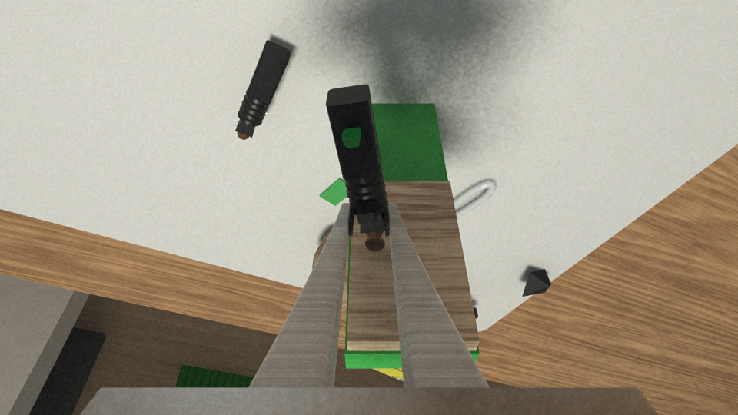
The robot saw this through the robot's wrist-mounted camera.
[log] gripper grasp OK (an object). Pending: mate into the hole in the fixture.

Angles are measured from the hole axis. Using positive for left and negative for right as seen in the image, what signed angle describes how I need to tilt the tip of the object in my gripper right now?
9°

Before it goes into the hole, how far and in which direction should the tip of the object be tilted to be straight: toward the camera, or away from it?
6° away from the camera

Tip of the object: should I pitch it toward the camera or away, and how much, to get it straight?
Away, 6°

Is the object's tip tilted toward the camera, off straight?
Yes.
